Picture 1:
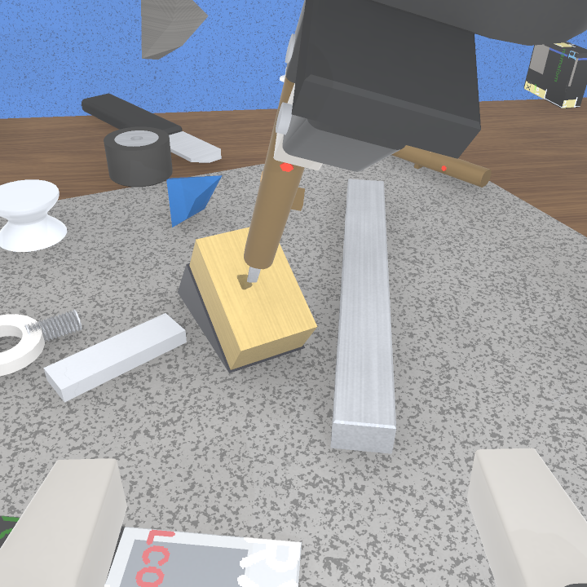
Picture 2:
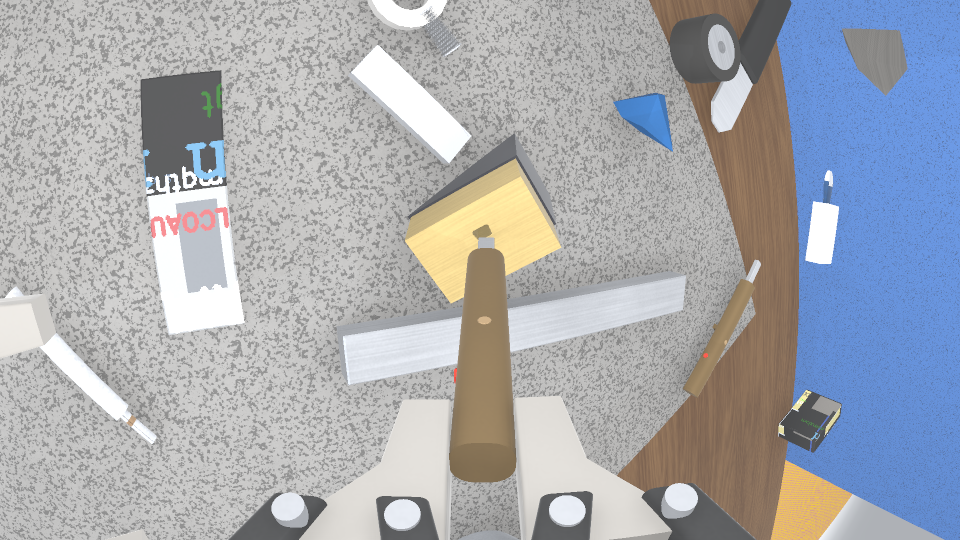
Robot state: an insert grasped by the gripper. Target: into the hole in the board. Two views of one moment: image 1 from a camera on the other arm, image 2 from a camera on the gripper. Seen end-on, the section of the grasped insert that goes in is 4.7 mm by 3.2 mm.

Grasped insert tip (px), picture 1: (252, 276)
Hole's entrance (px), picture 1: (244, 281)
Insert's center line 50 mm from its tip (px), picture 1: (278, 186)
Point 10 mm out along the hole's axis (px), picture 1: (251, 266)
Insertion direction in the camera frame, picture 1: [-0.26, 0.43, 0.86]
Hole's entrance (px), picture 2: (482, 232)
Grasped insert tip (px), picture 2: (486, 241)
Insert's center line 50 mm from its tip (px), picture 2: (484, 332)
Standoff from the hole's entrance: 2.1 mm
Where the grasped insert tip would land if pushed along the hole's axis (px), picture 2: (486, 238)
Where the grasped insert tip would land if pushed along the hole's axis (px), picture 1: (251, 279)
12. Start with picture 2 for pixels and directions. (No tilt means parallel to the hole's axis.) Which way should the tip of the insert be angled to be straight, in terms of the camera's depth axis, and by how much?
Toward the camera, 4°
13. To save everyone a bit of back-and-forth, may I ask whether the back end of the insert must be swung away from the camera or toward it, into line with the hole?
Away
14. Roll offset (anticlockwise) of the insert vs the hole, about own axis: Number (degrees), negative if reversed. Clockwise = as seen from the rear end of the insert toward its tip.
-30
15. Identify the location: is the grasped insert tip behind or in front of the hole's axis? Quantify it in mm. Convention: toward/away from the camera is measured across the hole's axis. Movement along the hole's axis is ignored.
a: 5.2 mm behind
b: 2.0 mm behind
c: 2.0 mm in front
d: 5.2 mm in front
b
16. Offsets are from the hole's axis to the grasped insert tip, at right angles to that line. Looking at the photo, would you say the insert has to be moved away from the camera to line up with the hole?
No
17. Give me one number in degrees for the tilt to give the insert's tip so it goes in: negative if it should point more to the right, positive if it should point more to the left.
+2°
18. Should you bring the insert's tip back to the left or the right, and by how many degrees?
The left, 2°
